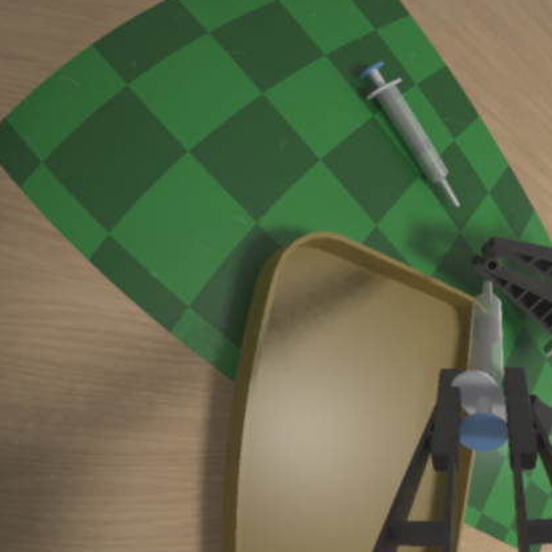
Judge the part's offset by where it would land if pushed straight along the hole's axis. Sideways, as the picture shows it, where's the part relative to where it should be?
Too far left
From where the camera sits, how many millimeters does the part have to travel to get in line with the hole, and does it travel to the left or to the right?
3.2 mm, to the right
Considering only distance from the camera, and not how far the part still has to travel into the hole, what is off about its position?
It is too far from the camera
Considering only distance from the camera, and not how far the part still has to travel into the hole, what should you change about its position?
Move it closer to the camera
